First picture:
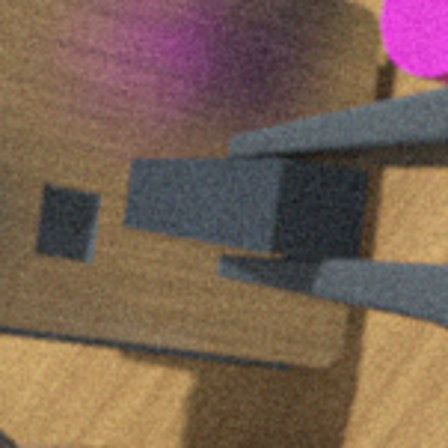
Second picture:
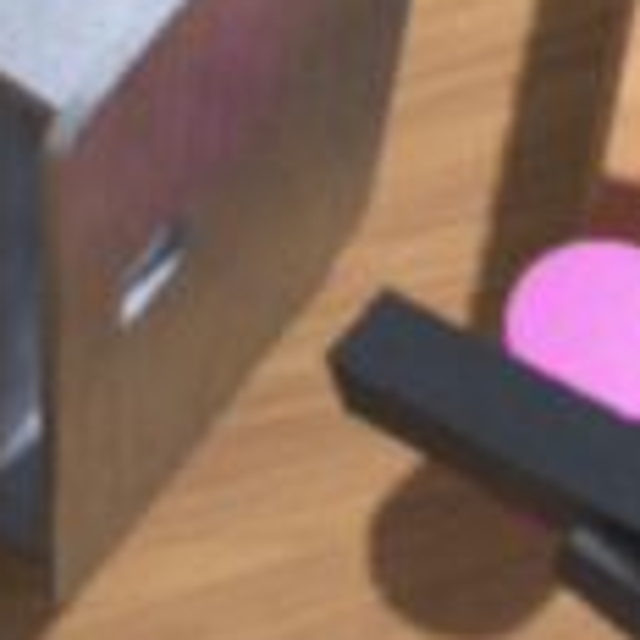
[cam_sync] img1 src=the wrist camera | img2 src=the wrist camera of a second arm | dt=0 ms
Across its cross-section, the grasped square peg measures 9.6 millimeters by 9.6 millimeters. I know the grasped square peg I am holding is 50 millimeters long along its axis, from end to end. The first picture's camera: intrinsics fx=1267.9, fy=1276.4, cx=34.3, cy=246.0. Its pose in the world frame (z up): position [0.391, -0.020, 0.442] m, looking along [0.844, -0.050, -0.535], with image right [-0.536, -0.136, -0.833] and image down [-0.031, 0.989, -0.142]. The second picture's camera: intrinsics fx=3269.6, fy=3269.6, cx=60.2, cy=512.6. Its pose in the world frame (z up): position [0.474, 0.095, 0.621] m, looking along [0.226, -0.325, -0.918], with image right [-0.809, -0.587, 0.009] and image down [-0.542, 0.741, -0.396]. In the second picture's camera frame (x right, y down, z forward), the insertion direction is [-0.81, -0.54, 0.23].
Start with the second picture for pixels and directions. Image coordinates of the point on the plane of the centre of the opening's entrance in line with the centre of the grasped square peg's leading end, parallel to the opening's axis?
[181, 232]
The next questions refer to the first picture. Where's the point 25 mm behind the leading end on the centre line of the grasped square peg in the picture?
[226, 203]
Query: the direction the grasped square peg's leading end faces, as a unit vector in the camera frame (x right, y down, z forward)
[-0.22, -0.07, 0.97]
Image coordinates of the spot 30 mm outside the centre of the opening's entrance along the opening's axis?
[193, 227]
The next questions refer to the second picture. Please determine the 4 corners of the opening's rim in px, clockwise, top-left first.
[191, 196], [186, 248], [124, 326], [127, 275]
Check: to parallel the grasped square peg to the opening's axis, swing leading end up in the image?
Yes
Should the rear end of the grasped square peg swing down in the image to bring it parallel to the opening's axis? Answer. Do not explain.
Yes
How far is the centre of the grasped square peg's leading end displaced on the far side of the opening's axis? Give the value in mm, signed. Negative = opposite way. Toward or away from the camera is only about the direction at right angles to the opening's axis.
1.7
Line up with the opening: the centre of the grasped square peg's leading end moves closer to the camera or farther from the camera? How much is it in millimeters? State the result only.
1.7 mm closer
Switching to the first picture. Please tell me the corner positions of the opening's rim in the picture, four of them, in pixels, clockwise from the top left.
[43, 182], [101, 194], [92, 264], [34, 254]
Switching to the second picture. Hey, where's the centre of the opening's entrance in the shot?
[157, 261]
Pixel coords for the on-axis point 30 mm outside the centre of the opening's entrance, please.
[410, 424]
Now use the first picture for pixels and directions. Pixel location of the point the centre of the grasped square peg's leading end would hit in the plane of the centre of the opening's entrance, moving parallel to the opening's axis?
[72, 197]
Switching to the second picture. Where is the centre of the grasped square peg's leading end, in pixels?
[364, 348]
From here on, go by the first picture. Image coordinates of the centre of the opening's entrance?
[68, 223]
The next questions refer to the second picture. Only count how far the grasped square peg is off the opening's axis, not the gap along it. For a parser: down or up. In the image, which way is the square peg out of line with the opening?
up
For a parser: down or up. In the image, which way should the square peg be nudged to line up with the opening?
down
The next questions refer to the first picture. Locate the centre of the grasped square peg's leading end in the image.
[160, 196]
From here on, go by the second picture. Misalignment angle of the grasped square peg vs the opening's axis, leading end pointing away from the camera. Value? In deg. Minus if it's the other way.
19
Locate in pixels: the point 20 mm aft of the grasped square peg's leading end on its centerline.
[526, 437]
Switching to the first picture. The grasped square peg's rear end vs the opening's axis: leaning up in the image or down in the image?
Down
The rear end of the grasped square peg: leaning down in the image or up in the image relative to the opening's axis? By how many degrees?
2° down
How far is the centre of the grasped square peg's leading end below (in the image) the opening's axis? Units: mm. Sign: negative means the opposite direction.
-4.1
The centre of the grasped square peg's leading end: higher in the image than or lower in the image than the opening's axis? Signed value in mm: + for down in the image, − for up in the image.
-4.1
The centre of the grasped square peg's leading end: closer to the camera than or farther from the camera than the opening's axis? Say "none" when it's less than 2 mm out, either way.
none
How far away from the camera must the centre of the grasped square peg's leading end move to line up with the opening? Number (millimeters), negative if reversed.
-0.6
